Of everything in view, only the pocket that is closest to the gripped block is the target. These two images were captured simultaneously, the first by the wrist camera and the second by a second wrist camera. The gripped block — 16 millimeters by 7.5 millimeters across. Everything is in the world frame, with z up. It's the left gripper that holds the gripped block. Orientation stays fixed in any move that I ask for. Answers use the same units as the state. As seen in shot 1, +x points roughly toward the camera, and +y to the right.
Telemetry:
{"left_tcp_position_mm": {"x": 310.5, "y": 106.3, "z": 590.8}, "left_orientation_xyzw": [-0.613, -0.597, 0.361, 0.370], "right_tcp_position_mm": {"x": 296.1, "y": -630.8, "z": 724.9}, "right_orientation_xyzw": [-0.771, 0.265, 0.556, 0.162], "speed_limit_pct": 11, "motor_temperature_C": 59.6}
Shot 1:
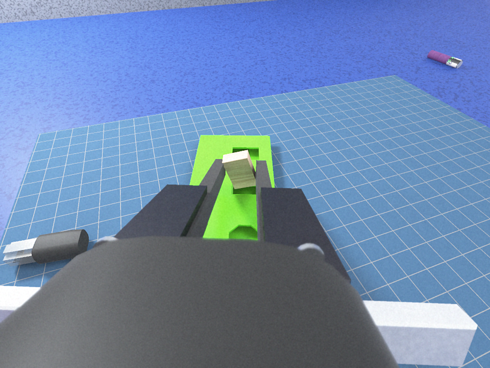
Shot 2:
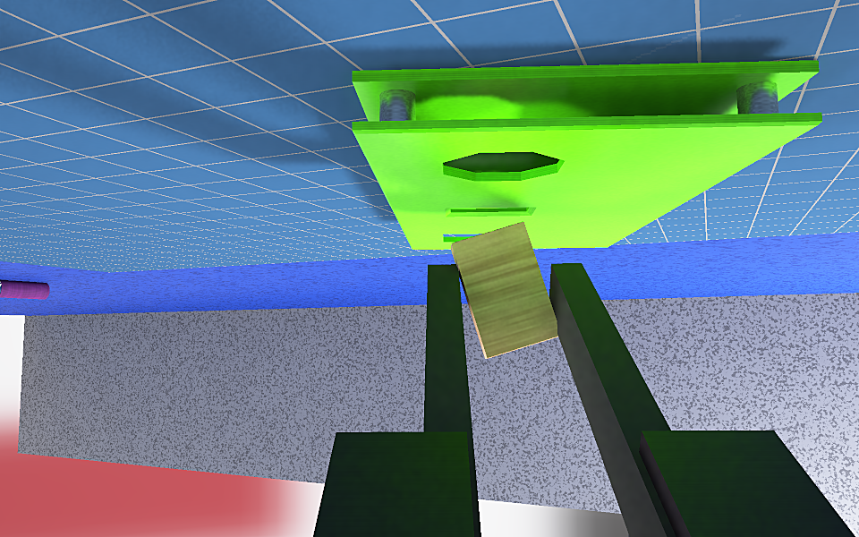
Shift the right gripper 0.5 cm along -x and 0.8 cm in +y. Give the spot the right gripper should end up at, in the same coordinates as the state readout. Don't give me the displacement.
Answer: {"x": 291.1, "y": -622.8, "z": 724.9}
